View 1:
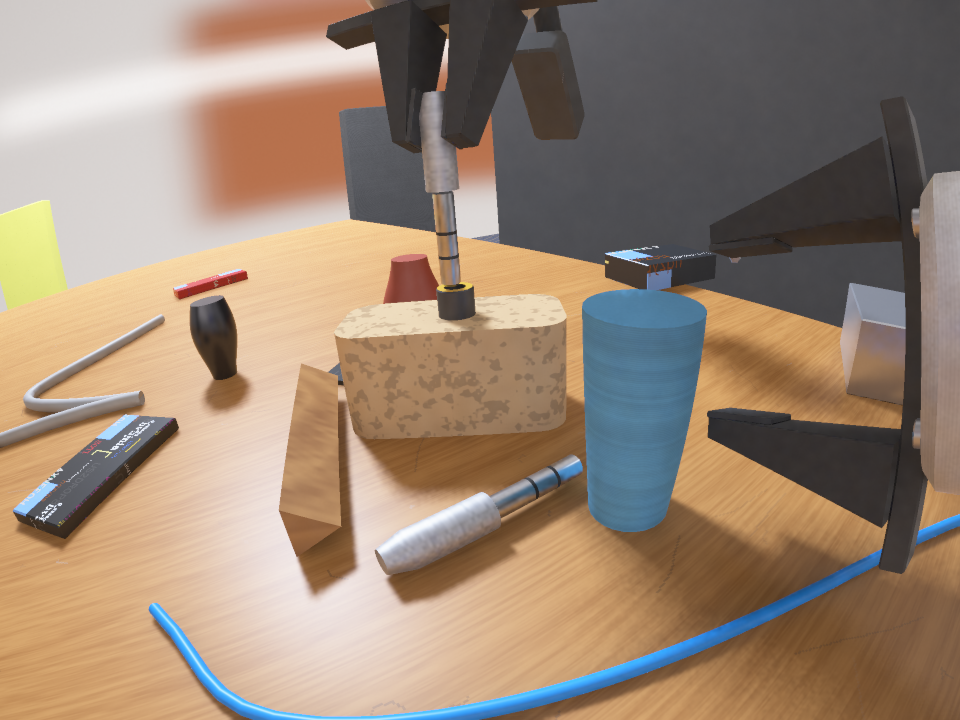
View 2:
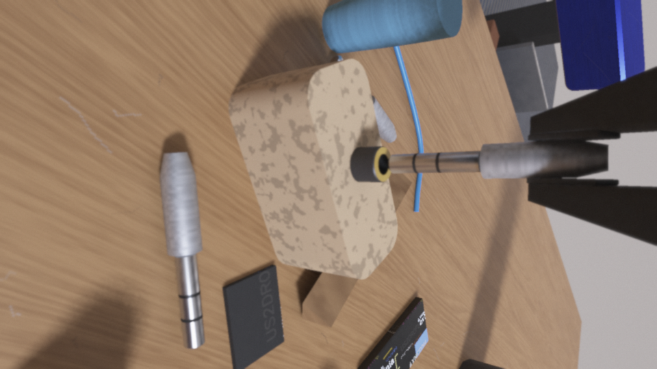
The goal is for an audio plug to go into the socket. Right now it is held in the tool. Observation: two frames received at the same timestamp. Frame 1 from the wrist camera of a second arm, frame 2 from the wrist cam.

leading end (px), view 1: (451, 284)
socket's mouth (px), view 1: (454, 286)
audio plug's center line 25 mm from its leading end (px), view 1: (444, 206)
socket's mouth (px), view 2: (383, 164)
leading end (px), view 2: (390, 164)
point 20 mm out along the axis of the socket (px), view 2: (441, 163)
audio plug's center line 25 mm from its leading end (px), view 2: (466, 161)
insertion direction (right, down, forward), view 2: [-0.79, -0.02, 0.61]
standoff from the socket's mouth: 1 mm
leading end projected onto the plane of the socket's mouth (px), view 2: (387, 164)
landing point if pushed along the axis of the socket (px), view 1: (451, 289)
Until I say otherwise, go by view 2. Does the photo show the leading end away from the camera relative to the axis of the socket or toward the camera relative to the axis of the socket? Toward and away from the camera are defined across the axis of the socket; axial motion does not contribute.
away
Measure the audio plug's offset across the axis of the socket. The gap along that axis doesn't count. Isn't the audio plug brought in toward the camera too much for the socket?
No
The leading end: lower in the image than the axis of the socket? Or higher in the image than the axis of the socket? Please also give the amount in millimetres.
0 mm
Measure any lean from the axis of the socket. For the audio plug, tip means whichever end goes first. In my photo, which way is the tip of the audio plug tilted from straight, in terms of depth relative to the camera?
Toward the camera
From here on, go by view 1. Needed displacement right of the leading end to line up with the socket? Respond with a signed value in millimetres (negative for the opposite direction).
1
